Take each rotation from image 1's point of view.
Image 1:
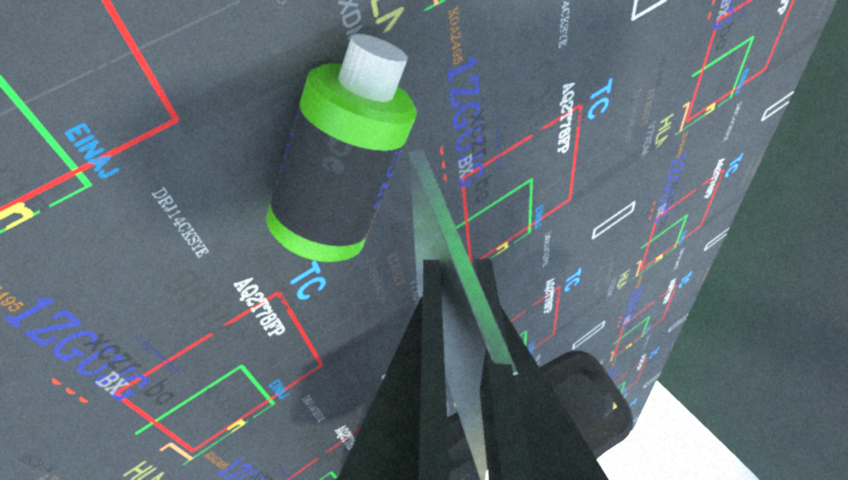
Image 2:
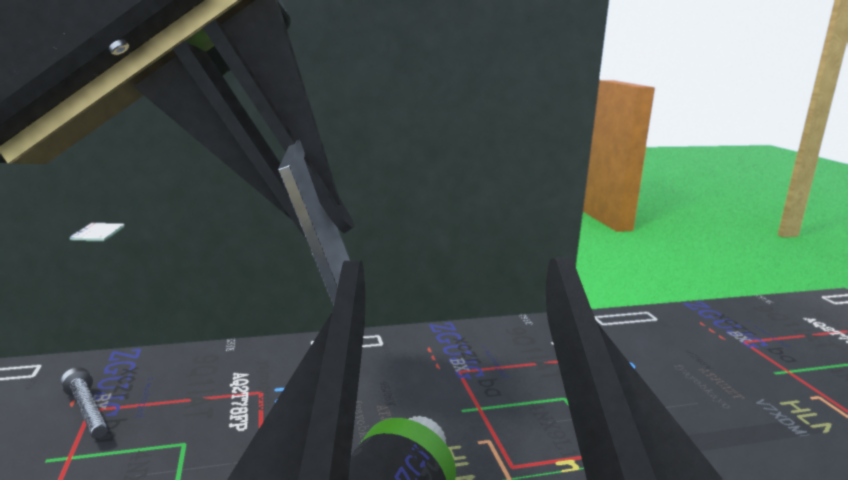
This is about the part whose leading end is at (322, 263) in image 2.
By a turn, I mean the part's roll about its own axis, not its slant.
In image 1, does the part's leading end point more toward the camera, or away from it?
away

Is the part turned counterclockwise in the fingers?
yes
